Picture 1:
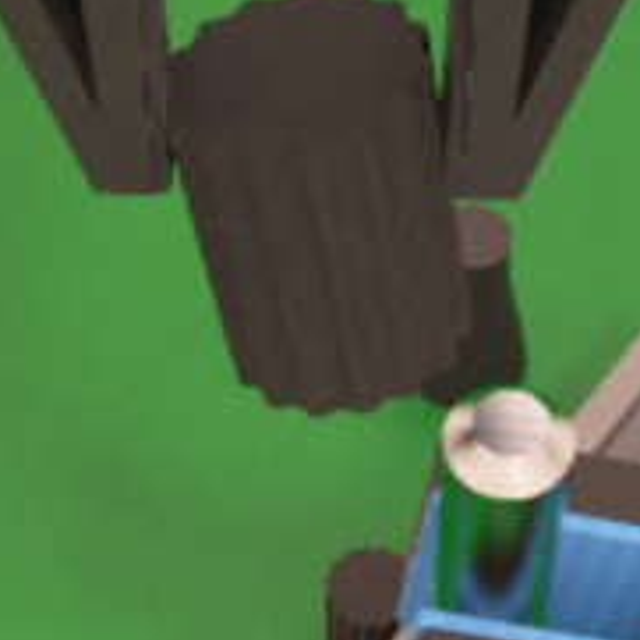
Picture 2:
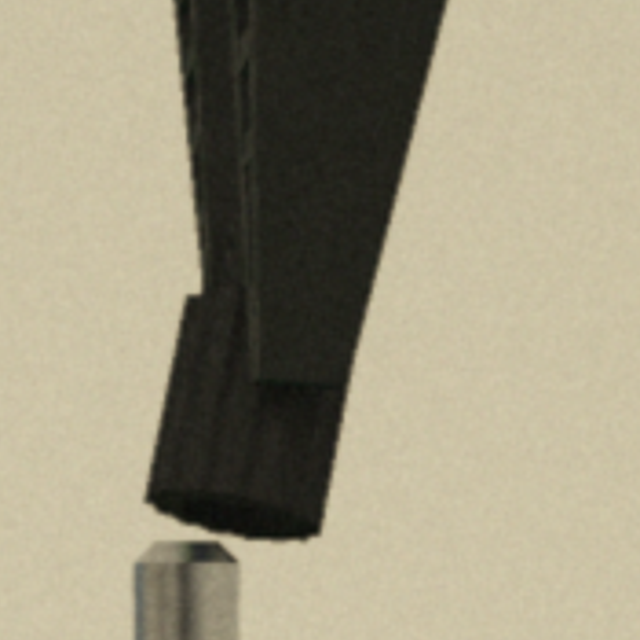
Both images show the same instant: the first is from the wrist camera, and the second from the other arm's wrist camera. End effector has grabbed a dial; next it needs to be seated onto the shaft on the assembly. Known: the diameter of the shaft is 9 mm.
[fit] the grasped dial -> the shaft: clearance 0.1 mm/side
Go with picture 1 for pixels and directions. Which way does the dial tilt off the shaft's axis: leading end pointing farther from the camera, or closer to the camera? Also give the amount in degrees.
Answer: closer, 12 deg
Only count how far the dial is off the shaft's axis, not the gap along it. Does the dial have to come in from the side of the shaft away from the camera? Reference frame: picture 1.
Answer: Yes
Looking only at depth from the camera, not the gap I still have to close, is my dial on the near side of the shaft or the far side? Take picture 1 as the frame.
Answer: It's on the far side.
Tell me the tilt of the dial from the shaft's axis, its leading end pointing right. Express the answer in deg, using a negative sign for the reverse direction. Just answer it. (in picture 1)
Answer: 11
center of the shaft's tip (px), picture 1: [510, 423]
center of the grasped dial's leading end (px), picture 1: [349, 331]
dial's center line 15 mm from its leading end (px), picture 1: [304, 122]
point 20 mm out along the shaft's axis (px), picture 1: [535, 203]
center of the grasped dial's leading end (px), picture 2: [232, 516]
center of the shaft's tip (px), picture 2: [186, 540]
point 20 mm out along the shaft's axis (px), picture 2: [186, 294]
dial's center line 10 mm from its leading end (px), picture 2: [253, 410]
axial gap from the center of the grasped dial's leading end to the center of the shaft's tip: 2.4 mm
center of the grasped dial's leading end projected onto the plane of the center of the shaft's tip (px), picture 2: [232, 543]
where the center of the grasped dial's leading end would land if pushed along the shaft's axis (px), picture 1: [350, 354]
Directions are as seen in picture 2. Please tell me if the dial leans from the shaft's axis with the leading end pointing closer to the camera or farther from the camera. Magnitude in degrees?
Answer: closer, 12 deg
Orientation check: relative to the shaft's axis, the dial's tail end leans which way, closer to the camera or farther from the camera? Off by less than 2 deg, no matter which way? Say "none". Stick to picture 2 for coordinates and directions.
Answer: farther
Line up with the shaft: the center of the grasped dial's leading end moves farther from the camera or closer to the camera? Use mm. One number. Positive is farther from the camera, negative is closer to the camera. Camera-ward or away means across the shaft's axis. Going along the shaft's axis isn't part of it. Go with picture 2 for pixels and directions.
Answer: -11.4
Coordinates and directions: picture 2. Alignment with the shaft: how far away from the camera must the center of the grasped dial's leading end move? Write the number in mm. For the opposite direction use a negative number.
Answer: -11.4
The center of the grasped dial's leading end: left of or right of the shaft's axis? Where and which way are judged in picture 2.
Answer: right
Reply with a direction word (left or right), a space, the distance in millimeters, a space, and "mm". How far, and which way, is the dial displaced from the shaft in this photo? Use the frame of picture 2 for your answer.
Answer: right 3.9 mm
